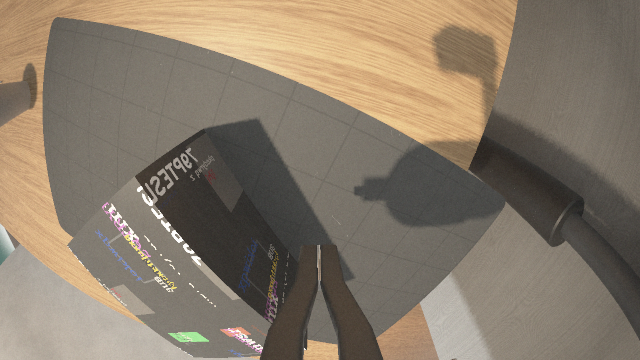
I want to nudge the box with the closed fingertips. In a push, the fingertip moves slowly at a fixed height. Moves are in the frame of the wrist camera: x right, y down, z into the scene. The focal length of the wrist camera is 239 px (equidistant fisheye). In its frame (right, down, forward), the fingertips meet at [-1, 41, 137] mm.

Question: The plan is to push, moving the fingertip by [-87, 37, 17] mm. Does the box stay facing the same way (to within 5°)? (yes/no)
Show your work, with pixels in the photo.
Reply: The push goes from [318, 250] to [203, 284].
In the photo, it goes mostly left.
The center of mass is at [188, 270]. Projected to the push's height, it's at [178, 291].
The push's line passes through the center of mass.
Pushing left, through the center of mass, slides it with almost no turn.
Answer: yes
